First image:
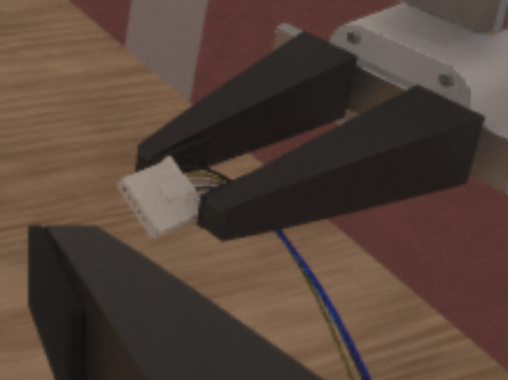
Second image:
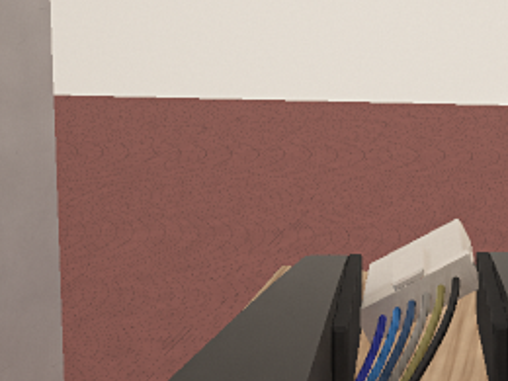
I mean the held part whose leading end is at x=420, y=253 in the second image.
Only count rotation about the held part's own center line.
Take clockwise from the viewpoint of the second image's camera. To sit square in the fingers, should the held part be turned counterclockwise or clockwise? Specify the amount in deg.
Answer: clockwise, 27°

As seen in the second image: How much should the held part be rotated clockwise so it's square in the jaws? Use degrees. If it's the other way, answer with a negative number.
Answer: 27

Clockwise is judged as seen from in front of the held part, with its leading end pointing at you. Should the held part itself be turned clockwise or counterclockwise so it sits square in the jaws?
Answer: counterclockwise

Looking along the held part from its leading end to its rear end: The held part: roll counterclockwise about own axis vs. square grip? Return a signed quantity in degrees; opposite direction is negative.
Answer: -27
